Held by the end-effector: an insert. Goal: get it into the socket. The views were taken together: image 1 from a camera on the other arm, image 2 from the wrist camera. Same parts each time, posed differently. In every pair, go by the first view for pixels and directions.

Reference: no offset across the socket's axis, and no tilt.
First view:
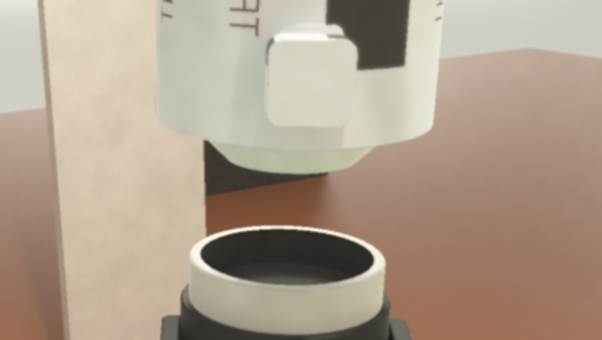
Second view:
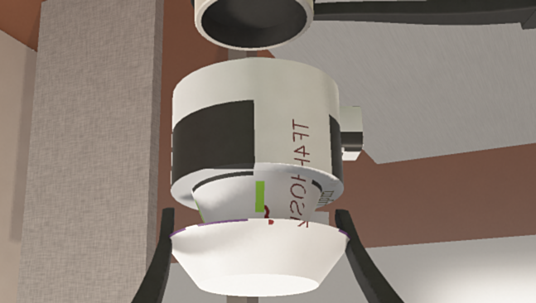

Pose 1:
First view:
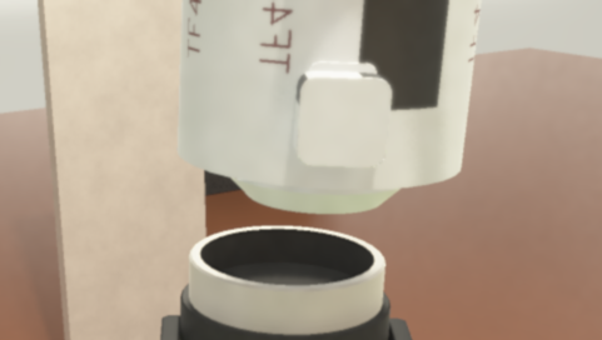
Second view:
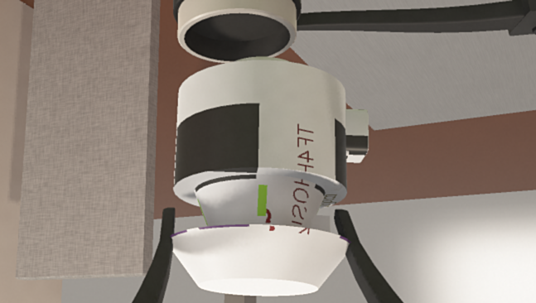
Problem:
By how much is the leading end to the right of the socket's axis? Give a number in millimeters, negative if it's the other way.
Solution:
4.1
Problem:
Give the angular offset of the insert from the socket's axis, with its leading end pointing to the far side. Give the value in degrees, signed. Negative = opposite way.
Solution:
-2
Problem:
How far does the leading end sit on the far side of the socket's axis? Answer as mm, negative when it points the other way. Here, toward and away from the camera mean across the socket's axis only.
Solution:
-6.1
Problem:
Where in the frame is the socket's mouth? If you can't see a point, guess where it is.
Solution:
(286, 254)
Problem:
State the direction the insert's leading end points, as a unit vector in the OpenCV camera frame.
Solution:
[-0.03, 0.94, 0.34]

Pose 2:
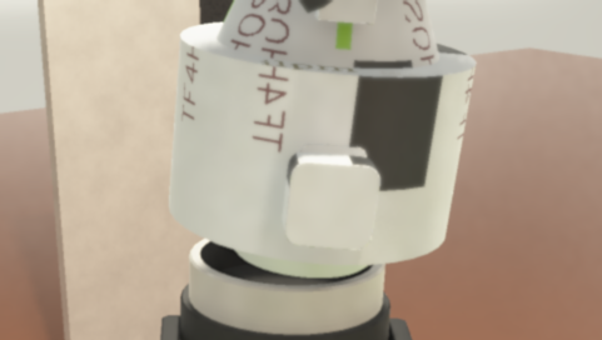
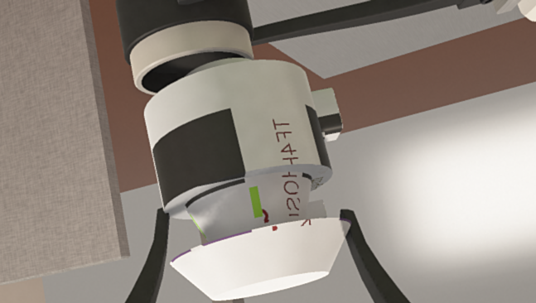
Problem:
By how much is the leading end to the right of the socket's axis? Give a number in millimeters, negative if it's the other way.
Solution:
2.4
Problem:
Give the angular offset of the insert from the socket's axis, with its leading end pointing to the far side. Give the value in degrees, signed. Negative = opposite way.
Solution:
1
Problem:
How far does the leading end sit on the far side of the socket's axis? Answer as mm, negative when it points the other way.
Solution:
-6.4
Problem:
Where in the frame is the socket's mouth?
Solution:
(286, 254)
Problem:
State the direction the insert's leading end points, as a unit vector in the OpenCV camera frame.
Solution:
[-0.07, 0.92, 0.39]
